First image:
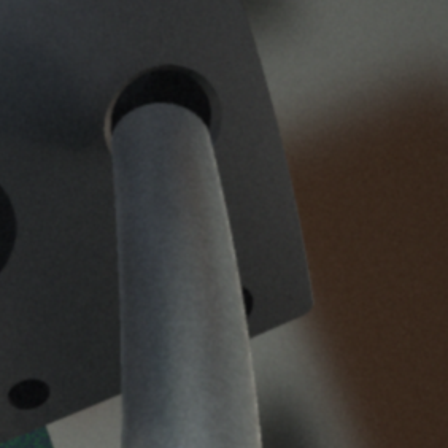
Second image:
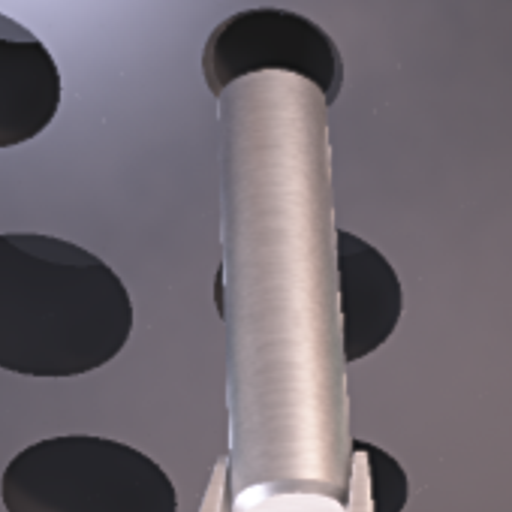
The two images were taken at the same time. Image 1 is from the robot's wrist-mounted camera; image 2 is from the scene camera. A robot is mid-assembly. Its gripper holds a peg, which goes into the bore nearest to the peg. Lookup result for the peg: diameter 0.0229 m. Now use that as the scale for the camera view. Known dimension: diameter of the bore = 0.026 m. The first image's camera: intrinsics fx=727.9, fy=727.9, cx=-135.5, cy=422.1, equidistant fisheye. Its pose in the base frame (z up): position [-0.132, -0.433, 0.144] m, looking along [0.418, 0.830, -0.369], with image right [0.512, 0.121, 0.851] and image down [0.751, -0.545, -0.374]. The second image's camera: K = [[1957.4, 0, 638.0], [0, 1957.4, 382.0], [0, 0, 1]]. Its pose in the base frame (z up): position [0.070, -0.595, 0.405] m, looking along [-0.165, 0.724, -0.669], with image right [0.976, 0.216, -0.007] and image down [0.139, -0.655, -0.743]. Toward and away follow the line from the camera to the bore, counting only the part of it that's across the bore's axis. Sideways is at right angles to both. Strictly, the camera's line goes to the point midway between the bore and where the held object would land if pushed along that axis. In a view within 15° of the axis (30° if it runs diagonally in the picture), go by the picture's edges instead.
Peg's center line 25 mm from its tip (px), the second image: (276,192)
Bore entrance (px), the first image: (164,123)
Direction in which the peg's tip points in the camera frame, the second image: [-0.14, -0.85, 0.51]
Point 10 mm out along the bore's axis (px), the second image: (268,94)
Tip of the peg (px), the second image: (271,98)
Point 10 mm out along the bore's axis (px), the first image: (180,142)
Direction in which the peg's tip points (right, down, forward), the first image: [0.19, -0.85, 0.49]
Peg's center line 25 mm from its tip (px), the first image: (170,212)
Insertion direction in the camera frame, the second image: [-0.05, -0.67, 0.74]
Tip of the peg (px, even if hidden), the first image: (160,139)
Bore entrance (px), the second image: (273,68)
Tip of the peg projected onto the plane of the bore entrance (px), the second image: (273,82)

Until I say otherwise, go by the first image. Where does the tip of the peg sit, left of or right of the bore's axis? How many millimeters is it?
3.3 mm left

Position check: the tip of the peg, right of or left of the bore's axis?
Left

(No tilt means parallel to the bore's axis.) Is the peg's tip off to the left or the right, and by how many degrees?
The right, 18°

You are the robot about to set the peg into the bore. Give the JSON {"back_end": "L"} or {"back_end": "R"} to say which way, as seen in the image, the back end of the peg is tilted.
{"back_end": "L"}
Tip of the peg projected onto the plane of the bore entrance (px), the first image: (151,128)
